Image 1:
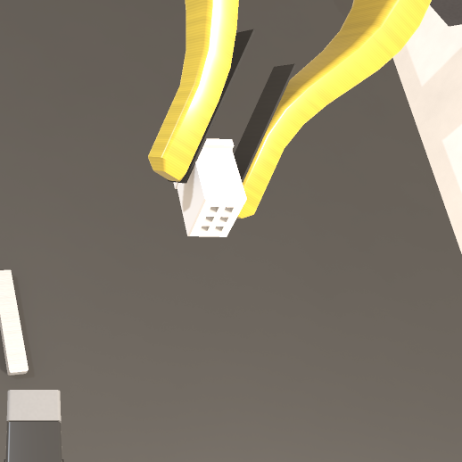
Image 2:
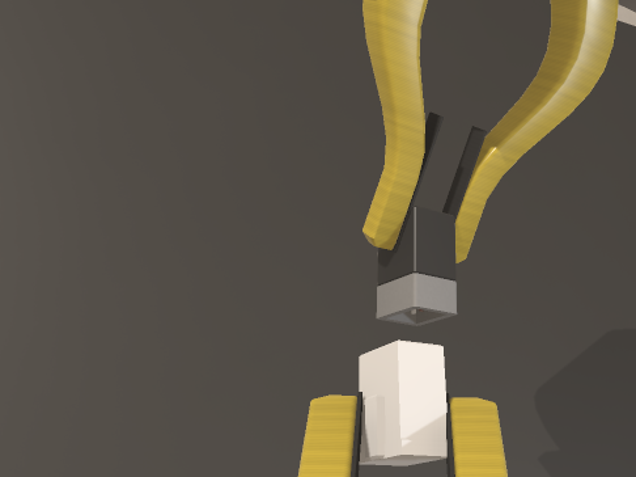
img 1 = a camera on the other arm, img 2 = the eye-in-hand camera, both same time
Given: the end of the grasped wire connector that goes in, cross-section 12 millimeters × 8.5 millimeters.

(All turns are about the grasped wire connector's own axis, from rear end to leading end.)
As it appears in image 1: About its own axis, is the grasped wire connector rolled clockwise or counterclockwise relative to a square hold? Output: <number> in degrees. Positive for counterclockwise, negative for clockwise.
32

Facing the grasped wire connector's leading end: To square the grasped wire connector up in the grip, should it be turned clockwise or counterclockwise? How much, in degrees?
clockwise, 32°

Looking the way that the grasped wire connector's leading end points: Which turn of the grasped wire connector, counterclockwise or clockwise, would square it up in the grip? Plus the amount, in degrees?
counterclockwise, 32°

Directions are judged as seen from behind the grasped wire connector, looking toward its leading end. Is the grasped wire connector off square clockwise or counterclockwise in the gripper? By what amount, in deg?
clockwise, 32°
